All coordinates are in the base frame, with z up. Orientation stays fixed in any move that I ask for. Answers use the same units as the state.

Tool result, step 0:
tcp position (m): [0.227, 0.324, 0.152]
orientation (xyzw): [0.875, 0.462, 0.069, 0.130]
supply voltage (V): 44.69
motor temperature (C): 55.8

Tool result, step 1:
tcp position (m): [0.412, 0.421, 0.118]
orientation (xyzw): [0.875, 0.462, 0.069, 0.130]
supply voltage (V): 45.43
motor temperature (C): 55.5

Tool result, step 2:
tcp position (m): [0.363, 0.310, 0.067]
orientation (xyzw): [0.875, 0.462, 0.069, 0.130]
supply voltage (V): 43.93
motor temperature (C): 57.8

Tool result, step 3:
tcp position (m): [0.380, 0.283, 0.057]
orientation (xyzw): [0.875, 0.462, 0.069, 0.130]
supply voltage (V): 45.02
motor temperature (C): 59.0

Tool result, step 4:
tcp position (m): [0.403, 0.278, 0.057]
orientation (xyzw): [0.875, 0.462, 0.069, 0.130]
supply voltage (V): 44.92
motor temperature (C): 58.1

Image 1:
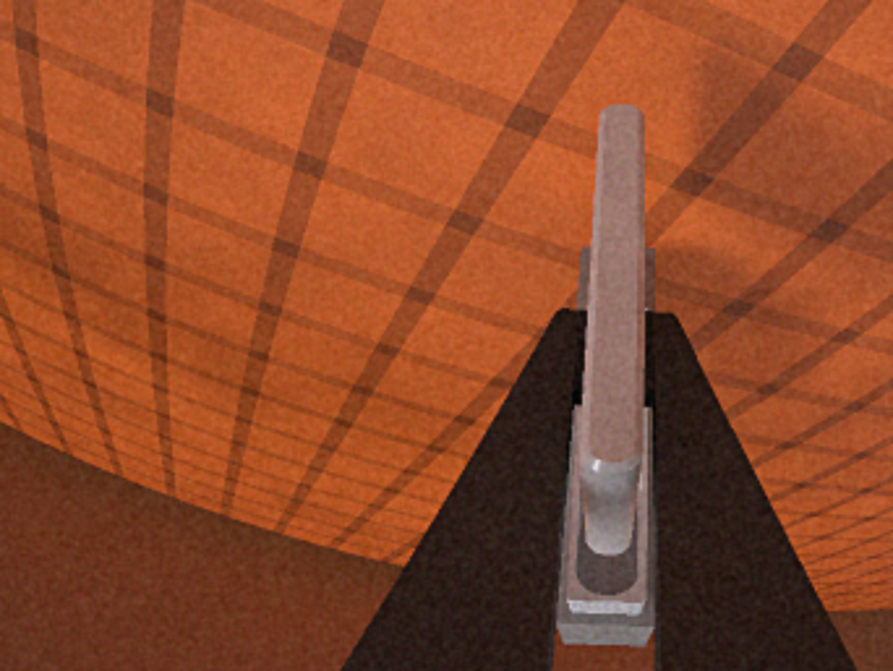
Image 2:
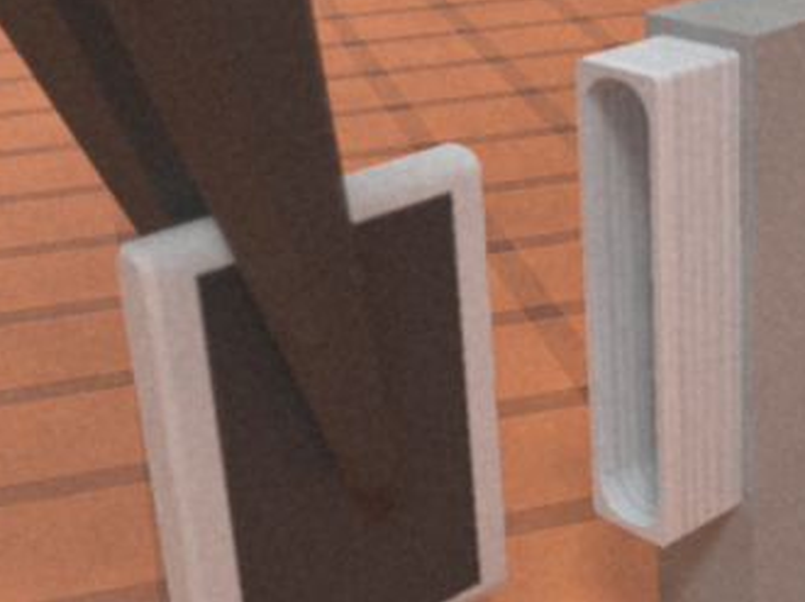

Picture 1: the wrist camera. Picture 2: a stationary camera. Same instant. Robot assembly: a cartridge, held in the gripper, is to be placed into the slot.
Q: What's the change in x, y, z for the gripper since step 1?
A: [-0.009, -0.143, -0.061]
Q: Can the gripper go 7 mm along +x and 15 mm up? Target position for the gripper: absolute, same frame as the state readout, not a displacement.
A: [0.410, 0.278, 0.072]
